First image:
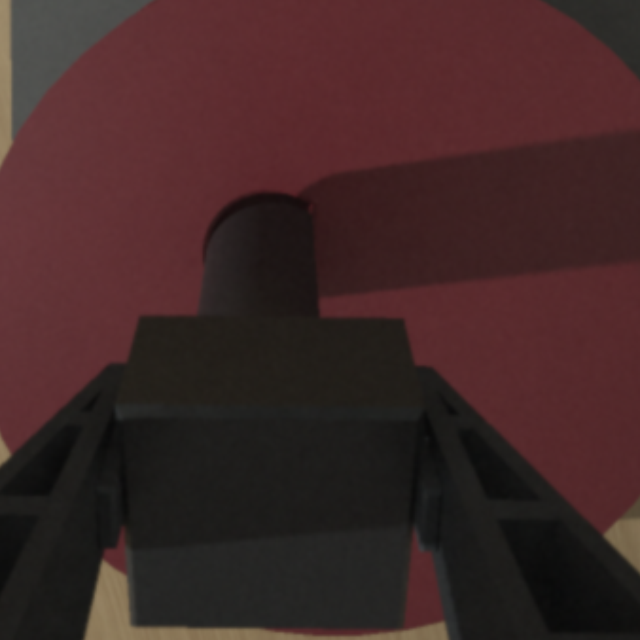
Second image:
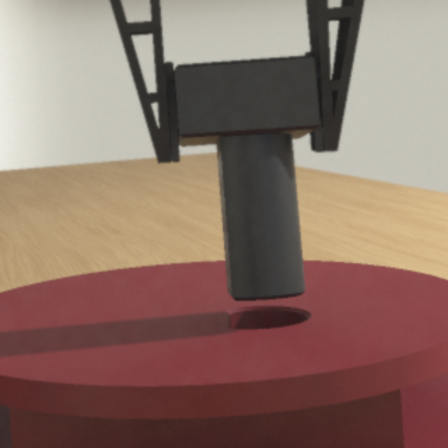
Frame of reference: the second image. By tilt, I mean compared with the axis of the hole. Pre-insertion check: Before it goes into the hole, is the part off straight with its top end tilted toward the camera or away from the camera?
Its top end is tilted 7° away from the camera.
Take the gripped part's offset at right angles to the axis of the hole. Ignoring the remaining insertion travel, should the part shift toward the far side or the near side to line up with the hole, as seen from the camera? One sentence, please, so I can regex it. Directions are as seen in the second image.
It should shift toward the far side.
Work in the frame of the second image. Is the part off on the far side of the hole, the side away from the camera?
No
